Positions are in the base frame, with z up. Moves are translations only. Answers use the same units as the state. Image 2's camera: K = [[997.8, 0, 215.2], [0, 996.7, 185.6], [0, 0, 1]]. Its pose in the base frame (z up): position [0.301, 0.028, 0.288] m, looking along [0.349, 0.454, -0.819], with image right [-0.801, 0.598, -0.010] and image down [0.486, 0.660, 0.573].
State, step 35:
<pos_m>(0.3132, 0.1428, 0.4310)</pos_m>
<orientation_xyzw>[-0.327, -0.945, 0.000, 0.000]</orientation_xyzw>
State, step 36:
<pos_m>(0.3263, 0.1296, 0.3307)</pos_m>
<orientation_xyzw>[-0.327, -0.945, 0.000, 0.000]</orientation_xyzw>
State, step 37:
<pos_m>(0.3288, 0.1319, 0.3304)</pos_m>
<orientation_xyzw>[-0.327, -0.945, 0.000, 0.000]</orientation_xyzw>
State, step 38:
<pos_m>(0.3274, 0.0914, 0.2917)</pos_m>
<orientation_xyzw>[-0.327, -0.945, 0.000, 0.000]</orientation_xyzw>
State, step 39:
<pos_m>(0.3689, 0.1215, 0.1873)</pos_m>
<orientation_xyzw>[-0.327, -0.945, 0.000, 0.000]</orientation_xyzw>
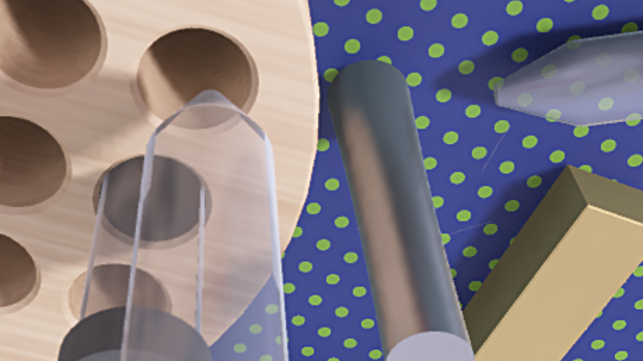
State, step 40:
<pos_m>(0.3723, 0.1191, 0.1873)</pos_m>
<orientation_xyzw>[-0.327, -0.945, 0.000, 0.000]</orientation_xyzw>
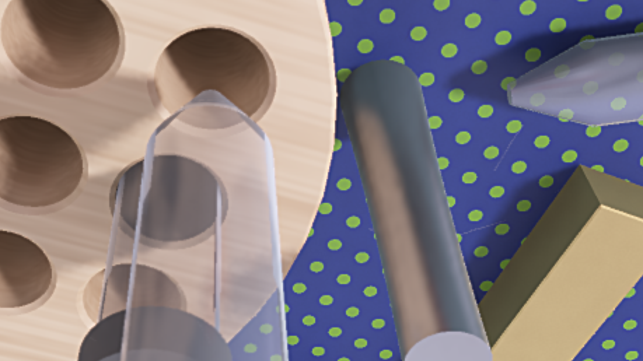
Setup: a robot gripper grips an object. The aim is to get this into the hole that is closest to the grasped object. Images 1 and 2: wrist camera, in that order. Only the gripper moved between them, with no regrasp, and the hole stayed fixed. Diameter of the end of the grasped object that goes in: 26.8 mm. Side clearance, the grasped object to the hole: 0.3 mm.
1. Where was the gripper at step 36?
(0.3263, 0.1296, 0.3307)
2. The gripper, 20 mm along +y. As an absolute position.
(0.3723, 0.1391, 0.1873)
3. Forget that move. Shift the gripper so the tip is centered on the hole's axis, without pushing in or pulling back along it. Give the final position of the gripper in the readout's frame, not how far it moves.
(0.3722, 0.1193, 0.1873)
